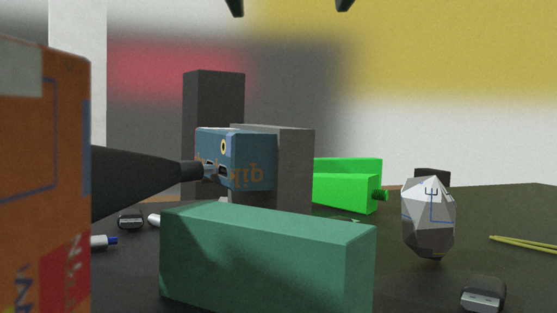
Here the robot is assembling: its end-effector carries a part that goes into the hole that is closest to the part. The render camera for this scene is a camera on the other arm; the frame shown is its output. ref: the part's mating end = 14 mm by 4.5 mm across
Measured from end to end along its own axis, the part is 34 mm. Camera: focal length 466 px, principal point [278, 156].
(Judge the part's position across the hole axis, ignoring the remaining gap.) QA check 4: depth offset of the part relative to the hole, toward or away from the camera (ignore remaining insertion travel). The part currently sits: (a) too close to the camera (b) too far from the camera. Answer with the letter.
a
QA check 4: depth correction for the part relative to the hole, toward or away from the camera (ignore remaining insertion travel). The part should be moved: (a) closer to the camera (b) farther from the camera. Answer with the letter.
b
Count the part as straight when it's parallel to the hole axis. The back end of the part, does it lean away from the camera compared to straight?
No
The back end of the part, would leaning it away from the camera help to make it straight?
Yes
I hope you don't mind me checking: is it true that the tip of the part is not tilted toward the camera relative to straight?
Yes
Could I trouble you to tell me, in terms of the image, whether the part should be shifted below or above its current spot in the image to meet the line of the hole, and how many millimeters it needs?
Above, 1.4 mm
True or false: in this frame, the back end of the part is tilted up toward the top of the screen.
False
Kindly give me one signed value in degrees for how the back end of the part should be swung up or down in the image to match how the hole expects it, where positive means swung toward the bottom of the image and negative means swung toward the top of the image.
-4°
